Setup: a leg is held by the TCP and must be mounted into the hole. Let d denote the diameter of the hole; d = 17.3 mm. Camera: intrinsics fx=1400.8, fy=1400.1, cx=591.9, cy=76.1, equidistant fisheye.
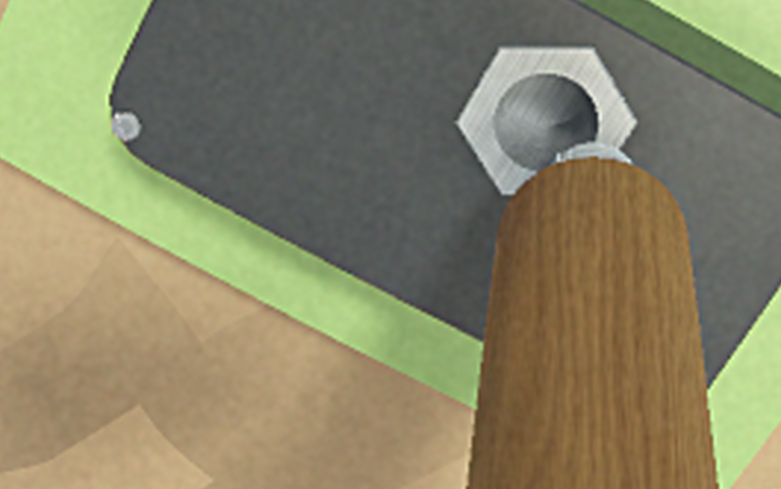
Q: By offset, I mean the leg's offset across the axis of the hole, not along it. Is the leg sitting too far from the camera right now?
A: Yes

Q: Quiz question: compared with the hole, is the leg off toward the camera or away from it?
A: Away from it

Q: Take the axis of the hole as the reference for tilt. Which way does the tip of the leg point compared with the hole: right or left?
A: Right

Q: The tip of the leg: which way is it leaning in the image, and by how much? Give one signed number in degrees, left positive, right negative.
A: -2°

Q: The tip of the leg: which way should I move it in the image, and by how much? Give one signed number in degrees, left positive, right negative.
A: 2°

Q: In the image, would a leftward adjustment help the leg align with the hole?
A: Yes
